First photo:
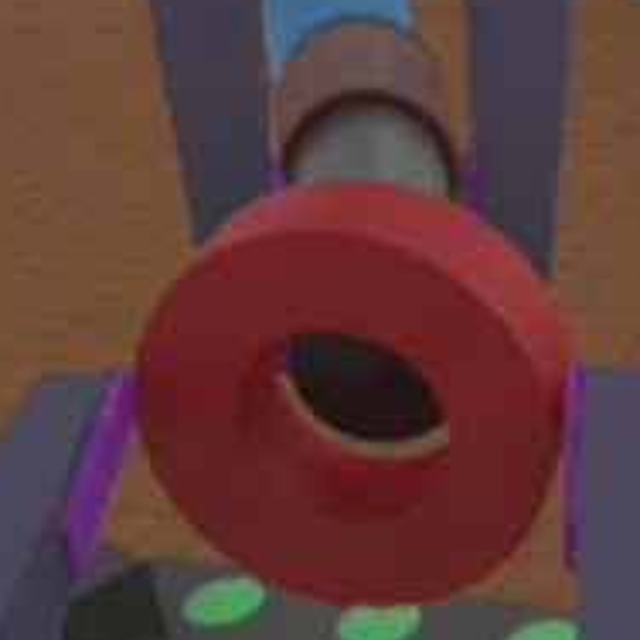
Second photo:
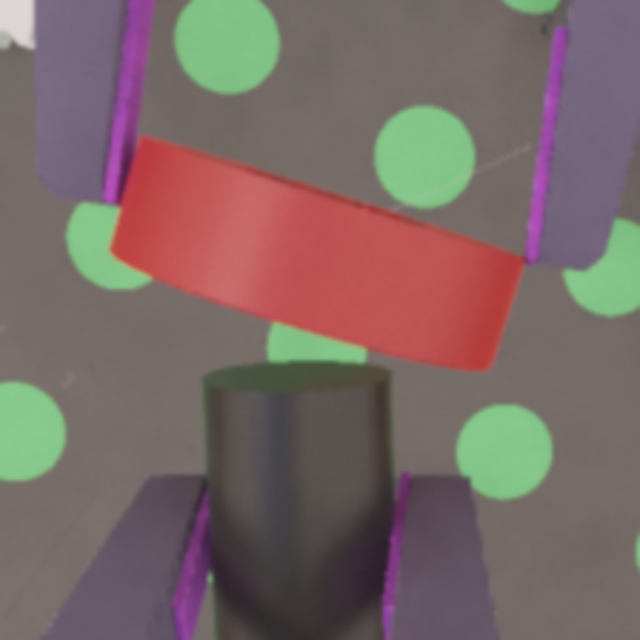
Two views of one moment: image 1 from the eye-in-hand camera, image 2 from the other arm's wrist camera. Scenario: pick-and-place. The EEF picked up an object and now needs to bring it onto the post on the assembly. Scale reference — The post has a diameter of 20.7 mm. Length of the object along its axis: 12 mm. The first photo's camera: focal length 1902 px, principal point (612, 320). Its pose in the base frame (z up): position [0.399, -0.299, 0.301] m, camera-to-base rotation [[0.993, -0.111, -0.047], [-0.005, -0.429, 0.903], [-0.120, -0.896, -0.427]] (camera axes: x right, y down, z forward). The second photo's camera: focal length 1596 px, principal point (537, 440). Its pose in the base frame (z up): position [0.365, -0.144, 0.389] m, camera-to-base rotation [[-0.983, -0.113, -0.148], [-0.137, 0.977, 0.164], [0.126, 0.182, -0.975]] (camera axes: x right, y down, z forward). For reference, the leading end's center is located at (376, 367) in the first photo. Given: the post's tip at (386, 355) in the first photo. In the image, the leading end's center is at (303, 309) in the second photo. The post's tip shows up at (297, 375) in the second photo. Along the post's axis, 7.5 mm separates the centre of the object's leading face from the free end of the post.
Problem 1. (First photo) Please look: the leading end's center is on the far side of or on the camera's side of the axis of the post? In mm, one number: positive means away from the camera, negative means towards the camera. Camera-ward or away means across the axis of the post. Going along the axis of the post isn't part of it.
-2
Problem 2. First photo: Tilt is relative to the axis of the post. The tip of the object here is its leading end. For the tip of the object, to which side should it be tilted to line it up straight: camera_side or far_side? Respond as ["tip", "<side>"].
["tip", "far_side"]
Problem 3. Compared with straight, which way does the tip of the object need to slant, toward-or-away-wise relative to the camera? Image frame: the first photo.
Away from the camera
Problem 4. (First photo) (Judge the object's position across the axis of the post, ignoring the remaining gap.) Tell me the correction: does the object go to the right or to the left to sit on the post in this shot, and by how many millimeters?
To the right, 1 millimeter
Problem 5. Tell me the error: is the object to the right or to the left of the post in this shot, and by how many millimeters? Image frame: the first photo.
To the left, 1 millimeter
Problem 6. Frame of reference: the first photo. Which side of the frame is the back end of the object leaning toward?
Left
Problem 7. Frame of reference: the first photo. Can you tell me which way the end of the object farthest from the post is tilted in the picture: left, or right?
Left
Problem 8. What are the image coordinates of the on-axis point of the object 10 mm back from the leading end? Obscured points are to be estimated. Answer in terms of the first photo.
(347, 416)
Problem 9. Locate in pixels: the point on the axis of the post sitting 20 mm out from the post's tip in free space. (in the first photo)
(394, 438)
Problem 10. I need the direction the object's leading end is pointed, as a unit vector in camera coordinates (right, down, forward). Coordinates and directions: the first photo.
[0.17, -0.45, 0.88]
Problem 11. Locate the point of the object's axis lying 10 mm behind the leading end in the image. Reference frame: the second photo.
(330, 220)
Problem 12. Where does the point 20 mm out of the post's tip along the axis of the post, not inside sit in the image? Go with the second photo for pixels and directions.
(290, 190)
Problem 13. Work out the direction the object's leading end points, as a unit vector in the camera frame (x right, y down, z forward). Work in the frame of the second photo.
[-0.31, 0.94, 0.13]
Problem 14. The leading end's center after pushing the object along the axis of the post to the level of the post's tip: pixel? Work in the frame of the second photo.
(306, 378)
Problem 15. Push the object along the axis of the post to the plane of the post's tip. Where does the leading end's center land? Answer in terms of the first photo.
(373, 338)
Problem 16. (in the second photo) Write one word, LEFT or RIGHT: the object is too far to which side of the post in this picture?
RIGHT
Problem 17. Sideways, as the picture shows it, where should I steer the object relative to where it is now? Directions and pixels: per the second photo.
Further left
